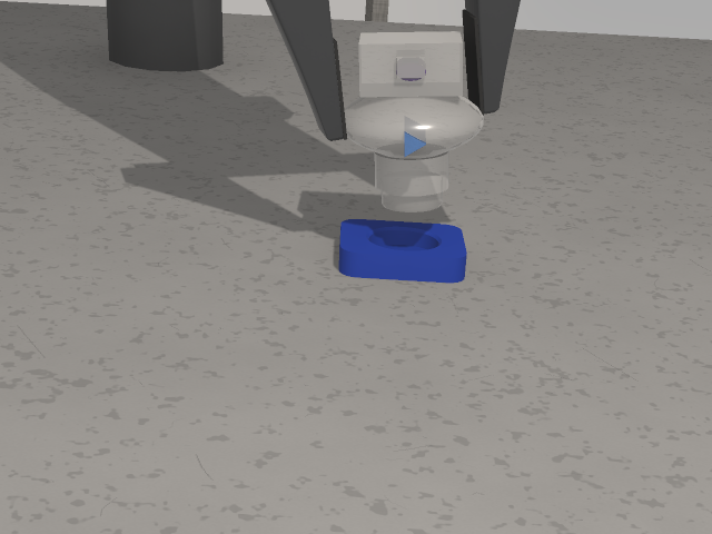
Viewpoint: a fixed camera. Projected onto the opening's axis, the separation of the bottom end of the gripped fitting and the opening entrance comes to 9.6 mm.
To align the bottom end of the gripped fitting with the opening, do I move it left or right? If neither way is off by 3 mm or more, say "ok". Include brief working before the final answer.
Leading end at (411,204), opening at (404,238)
Gap along the axis ≈ 9.6 mm
Pushed straight in, it lands at (409,231)
Its miss has a component of 5.2 px right
Scale that way ≈ 2.93 px/mm
Offset = 5.2 / 2.93 = 1.8 mm
Answer: ok
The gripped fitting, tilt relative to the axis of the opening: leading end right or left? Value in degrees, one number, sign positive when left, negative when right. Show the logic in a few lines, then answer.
Leading end at (411,204)
50 mm back along its center line: (410,59)
If it were straight, that would be at (423,59)
The difference has a component of 12.8 px left
At about 3.02 px/mm, that's 12.8 / 3.02 = 4.2 mm
Its top leans asin(4.2 / 50) = 5° that way, so its leading end points right
Answer: -5
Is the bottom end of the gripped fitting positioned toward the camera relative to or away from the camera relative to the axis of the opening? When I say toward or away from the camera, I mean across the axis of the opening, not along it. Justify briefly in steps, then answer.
Leading end at (411,204), opening at (404,238)
Gap along the axis ≈ 9.6 mm
Pushed straight in, it lands at (409,231)
Its miss has a component of 7.7 px away from the camera
Scale that way ≈ 0.9 px/mm
Offset = 7.7 / 0.9 = 8.6 mm
Answer: Away
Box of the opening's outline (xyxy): [369, 227, 438, 249]
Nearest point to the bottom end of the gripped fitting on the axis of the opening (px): (406,211)
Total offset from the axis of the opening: 8.7 mm
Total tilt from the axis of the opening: 5 degrees
